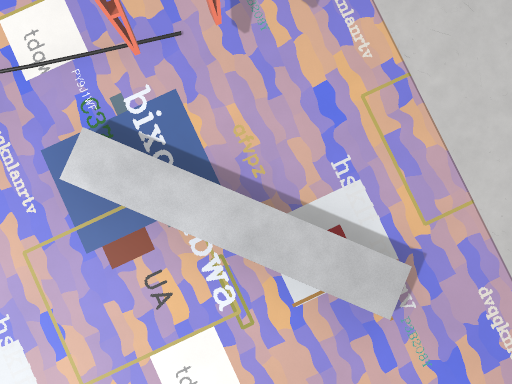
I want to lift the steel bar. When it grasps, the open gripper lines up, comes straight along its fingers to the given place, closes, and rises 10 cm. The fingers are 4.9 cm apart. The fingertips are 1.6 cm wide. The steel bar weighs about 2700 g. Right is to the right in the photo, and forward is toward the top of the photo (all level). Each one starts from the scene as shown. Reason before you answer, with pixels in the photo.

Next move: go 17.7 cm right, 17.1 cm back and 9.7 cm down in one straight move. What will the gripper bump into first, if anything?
Path of the gripper's tip: (176, 33) to (432, 304)
Height above the table: 12.6 cm to 2.9 cm
After 24.5 cm, a finger hits the steel bar at (376, 292).
Answer: The steel bar

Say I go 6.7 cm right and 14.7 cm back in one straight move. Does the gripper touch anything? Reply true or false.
Path of the gripper's tip: (176, 33) to (285, 273)
Height above the table: 12.6 cm to 12.6 cm
Nothing is in the way.
Answer: false

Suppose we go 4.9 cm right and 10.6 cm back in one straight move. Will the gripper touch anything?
Path of the gripper's tip: (176, 33) to (256, 203)
Height above the table: 12.6 cm to 12.6 cm
Nothing is in the way.
Answer: No.

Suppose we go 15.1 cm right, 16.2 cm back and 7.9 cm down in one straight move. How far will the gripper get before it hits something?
Path of the gripper's tip: (176, 33) to (400, 292)
Height above the table: 12.6 cm to 4.7 cm
Nothing is in the way.
Answer: All the way
